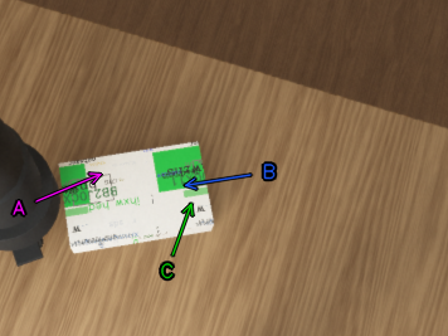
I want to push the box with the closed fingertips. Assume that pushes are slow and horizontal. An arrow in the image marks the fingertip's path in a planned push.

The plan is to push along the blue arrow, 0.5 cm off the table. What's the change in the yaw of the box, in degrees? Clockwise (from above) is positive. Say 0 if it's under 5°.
0
